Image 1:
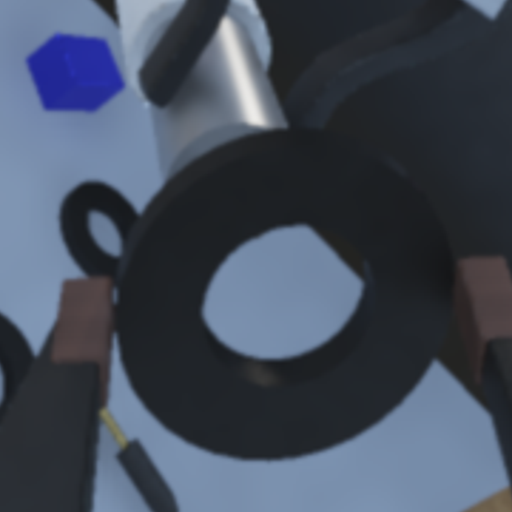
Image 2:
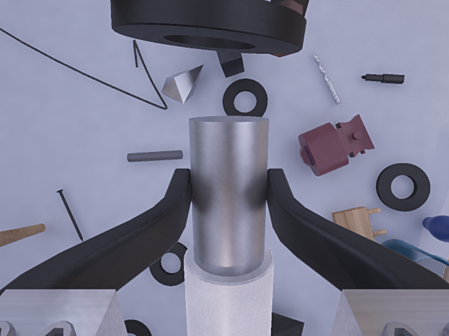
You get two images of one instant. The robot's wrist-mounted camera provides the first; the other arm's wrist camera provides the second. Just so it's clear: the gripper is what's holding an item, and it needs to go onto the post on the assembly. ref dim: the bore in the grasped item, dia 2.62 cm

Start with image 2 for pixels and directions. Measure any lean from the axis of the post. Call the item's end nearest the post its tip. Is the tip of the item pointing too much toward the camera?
No
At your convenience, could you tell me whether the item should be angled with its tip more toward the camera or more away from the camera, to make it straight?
Toward
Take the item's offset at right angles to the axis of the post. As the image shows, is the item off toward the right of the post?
No
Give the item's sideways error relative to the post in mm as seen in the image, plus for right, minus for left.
-5.4 mm
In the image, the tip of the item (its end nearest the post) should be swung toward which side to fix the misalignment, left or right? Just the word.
right
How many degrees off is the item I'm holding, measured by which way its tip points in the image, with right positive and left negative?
-5°
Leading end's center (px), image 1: (282, 282)
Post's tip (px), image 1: (234, 185)
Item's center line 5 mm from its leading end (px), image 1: (288, 301)
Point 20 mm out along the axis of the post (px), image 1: (255, 260)
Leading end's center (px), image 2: (210, 43)
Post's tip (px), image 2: (228, 118)
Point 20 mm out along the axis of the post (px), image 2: (228, 48)
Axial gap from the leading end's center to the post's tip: 21.4 mm
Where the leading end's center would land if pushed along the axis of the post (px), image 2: (211, 118)
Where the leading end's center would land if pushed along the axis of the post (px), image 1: (257, 200)
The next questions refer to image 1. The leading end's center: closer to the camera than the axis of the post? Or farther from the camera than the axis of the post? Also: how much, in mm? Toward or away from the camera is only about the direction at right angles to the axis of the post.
Farther, 4.5 mm
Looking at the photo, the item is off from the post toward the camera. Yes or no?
No
